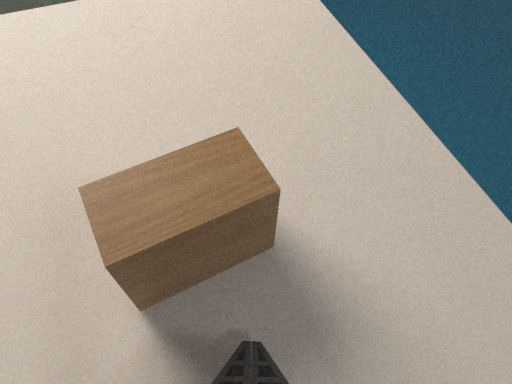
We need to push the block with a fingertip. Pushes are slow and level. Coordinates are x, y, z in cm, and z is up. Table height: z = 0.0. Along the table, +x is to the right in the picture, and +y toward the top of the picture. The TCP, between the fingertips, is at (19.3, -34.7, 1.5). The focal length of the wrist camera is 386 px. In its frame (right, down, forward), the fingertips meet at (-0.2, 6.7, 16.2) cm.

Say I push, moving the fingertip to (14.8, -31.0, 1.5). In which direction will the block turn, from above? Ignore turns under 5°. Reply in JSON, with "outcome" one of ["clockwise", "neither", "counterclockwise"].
{"outcome": "clockwise"}
